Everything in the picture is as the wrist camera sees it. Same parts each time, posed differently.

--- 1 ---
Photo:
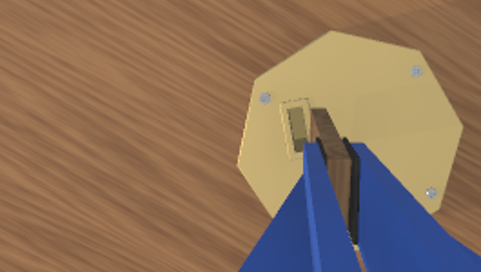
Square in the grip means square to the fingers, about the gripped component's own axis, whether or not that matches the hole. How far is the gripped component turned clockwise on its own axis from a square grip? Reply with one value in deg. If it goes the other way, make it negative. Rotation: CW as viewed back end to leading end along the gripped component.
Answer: 1

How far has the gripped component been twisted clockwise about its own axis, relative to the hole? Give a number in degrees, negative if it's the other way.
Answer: 11
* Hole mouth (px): (298, 129)

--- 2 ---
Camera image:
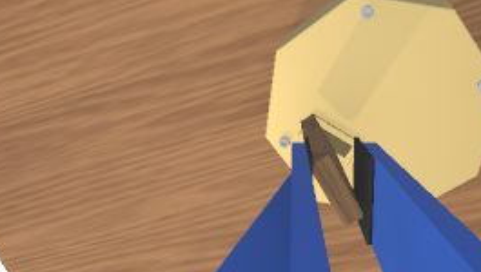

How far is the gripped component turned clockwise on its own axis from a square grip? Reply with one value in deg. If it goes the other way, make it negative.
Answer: -30

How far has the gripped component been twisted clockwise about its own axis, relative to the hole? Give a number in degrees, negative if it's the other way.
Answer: 28
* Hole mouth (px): (329, 140)

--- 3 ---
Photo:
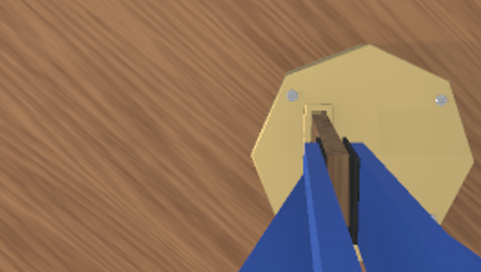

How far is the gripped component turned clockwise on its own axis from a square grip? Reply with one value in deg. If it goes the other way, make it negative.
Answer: -1

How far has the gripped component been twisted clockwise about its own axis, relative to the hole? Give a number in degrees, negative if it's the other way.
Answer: -3
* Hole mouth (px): (318, 132)
